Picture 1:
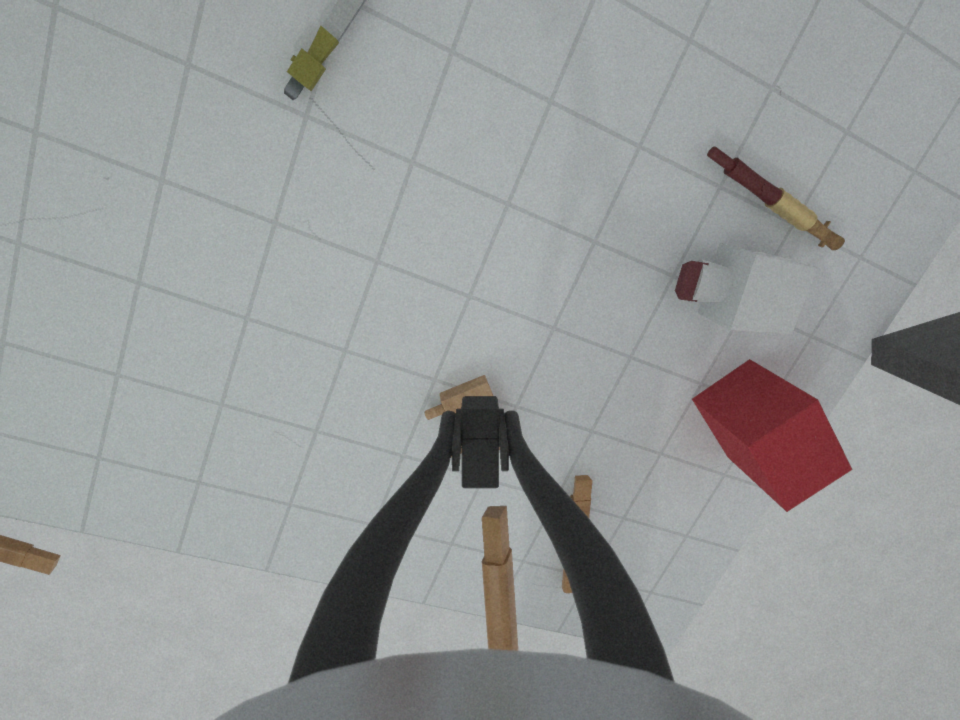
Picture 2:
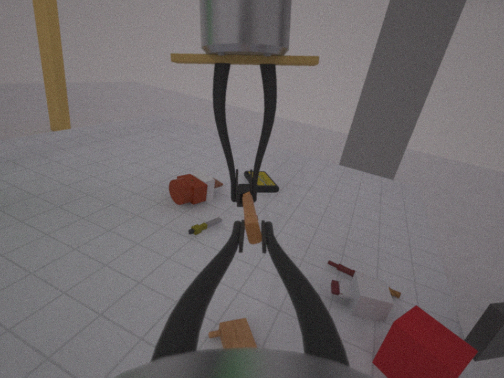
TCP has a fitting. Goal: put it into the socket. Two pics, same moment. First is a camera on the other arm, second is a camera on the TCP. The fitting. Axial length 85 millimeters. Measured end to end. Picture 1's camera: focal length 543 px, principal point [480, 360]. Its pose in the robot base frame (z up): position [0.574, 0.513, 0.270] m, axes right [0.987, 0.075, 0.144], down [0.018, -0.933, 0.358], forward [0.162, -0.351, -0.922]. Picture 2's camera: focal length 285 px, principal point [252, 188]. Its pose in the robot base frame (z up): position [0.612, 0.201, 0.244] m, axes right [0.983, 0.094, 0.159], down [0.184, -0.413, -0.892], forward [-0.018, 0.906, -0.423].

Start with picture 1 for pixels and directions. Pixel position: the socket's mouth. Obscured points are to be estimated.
[480, 478]
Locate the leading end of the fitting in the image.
[493, 511]
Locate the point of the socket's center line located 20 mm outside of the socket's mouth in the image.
[480, 538]
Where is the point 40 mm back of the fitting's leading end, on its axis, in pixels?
[502, 633]
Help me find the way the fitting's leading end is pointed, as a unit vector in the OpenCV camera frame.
[-0.07, -0.99, -0.13]
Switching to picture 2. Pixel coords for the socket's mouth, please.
[243, 198]
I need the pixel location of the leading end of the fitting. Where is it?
[247, 197]
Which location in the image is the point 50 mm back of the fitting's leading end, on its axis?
[250, 215]
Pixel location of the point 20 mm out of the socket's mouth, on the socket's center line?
[242, 205]
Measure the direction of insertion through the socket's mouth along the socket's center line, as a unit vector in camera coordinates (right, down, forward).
[0.01, -0.25, 0.97]
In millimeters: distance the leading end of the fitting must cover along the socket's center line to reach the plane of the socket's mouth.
9.2 mm
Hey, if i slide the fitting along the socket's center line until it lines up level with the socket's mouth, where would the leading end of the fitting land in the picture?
[247, 194]
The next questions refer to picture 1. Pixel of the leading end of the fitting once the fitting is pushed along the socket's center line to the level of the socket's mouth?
[493, 482]
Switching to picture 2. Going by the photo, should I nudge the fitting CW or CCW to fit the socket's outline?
Nudge it 14° CW.
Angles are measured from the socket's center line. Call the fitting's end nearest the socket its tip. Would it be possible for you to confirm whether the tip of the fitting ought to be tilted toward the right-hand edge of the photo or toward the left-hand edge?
It ought to be tilted toward the right-hand edge.
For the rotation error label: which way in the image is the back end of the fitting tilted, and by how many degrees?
Right, 3°
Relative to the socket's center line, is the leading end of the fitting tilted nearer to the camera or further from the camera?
further
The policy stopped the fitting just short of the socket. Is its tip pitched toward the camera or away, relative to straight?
Its tip is pitched away from the camera.
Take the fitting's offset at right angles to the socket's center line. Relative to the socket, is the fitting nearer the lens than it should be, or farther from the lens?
Nearer
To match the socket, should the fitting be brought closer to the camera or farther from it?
Farther
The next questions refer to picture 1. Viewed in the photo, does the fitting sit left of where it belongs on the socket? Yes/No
No
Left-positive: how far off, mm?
-4.1 mm
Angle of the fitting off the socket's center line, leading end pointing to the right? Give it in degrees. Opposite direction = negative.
-4
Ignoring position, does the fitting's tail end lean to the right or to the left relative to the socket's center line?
right
